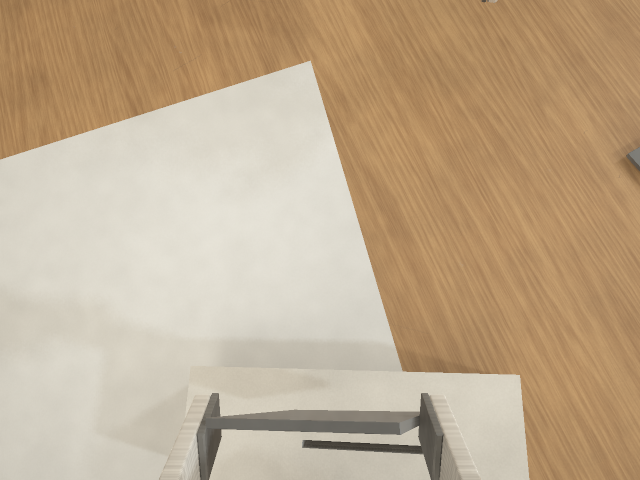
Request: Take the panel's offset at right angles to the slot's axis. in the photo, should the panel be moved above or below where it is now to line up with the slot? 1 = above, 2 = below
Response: 2

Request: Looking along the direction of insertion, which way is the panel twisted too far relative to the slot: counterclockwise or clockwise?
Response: counterclockwise

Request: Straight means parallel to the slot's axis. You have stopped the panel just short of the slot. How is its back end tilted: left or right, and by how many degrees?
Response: Left, 10°

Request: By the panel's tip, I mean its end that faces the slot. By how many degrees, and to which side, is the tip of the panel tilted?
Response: 10° to the right

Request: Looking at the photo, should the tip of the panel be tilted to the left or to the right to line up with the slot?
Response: To the left.

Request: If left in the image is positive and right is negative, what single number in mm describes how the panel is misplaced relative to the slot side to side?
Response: +1.4 mm

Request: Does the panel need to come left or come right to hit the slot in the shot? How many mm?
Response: Right, 1.4 mm
